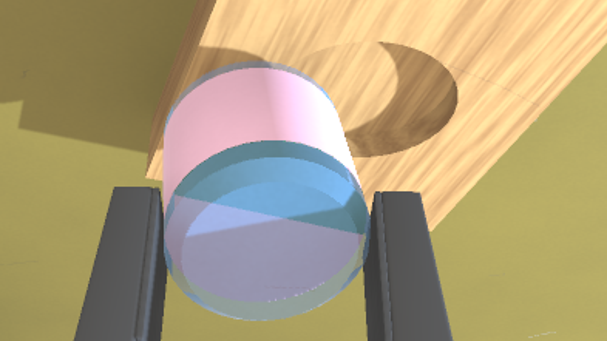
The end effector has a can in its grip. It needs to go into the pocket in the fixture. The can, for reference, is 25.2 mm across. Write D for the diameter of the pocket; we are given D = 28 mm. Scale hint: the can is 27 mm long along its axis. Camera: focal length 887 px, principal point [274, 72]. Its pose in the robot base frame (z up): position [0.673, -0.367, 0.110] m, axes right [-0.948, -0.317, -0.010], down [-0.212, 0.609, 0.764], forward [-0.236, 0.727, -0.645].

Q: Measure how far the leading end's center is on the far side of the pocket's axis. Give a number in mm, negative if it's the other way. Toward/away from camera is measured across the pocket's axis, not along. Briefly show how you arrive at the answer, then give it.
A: Leading end at [251, 130], pocket at [363, 104]
Gap along the axis ≈ 5.5 mm
Pushed straight in, it lands at [252, 100]
Its miss has a component of 5.3 px nearer to the camera
Scale that way ≈ 4.14 px/mm
Offset = 5.3 / 4.14 = 1.3 mm
Answer: -1.3

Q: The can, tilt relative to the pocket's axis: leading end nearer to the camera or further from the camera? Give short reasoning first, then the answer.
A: If it were straight, the can would be seen about 54° from end-on
It's seen about 33° from end-on
Its tail end leans 54 - 33 = 21° nearer to the camera, so its leading end points further from the camera
Answer: Further

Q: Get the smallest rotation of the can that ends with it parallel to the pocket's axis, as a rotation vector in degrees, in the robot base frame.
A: [-22, 0, 0]

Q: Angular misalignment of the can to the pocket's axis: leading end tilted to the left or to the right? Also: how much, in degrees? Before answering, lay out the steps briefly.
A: Leading end at [251, 130]
20 mm back along its center line: [264, 216]
If it were straight, that would be at [246, 254]
The difference has a component of 20.8 px to the right
At about 7.79 px/mm, that's 20.8 / 7.79 = 2.7 mm
Its tail end leans asin(2.7 / 20) = 8° that way, so its leading end points to the left
Answer: Left, 8°

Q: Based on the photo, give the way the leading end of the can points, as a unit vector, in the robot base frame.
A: [0.00, 0.37, -0.93]

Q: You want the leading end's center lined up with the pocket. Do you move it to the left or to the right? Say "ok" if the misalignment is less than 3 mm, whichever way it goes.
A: Right

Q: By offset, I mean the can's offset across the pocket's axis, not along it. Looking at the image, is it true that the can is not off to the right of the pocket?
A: Yes

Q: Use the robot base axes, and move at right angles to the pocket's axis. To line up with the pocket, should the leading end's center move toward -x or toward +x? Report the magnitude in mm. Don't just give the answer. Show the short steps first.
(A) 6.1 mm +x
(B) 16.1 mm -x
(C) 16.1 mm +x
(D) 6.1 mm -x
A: Move to the right ≈ 16.6 mm, along [-0.94, -0.35, 0.00]
Move further from the camera ≈ 1.3 mm, along [-0.35, 0.94, 0.00]
x: 16.6 × -0.94 + 1.3 × -0.35 = -16.1 mm
Answer: B

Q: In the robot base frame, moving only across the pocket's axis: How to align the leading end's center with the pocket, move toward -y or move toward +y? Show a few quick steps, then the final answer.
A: Move to the right ≈ 16.6 mm, along [-0.94, -0.35, 0.00]
Move further from the camera ≈ 1.3 mm, along [-0.35, 0.94, 0.00]
y: 16.6 × -0.35 + 1.3 × 0.94 = -4.6 mm
Answer: -y

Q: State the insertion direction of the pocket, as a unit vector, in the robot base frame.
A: [0.00, 0.00, -1.00]
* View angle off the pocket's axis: 52°
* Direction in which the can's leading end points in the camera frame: [-0.11, -0.49, 0.87]
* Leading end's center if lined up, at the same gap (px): [365, 134]
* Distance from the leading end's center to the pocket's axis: 16.7 mm
